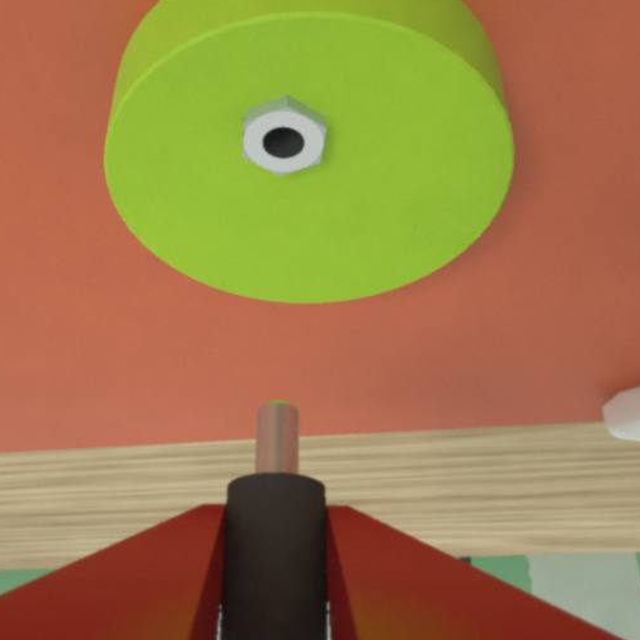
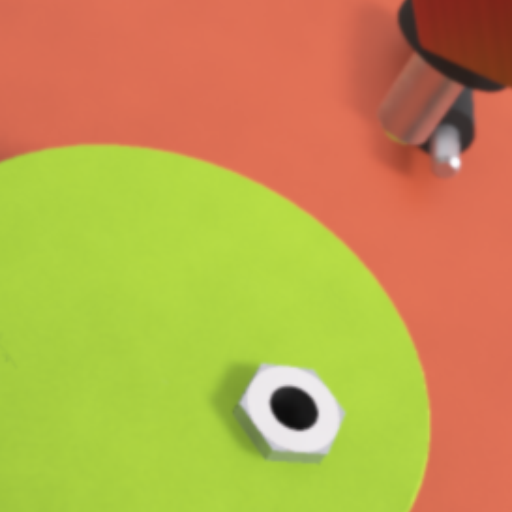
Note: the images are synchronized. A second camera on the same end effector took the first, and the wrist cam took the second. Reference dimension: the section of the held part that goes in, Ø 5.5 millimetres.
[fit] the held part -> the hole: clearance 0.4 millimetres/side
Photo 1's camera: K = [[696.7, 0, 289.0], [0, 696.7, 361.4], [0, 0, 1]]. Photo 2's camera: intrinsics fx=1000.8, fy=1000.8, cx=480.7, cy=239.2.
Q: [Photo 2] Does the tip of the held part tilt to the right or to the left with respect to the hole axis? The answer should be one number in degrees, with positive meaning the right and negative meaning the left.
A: 0
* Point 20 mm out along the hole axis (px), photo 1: (281,255)
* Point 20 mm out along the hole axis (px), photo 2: (373,306)
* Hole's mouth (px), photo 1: (283,142)
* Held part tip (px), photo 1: (278,406)

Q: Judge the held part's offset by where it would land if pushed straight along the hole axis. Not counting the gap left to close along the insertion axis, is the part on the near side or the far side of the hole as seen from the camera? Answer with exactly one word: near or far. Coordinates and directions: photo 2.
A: far

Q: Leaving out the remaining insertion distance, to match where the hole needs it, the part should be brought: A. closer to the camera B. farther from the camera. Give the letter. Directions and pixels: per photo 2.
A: A
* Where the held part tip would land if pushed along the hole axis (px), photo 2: (247,349)
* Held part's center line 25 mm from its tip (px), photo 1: (274,608)
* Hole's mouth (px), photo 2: (294,408)
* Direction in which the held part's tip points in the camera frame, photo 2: [-0.52, 0.63, 0.57]
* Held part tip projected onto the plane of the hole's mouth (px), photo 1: (281,186)
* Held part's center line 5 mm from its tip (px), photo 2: (423,92)
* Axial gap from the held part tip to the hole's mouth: 37.5 mm
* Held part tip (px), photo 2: (398,129)

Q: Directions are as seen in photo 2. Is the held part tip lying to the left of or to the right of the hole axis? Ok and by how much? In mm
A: Left, 8.5 mm

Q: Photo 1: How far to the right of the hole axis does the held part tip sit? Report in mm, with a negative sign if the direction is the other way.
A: -0.1
